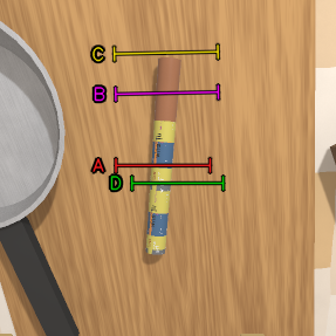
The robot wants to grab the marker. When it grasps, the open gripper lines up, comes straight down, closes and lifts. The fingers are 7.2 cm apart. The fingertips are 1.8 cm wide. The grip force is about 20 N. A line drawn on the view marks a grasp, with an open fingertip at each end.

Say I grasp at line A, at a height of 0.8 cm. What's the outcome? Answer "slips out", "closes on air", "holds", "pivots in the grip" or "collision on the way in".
holds
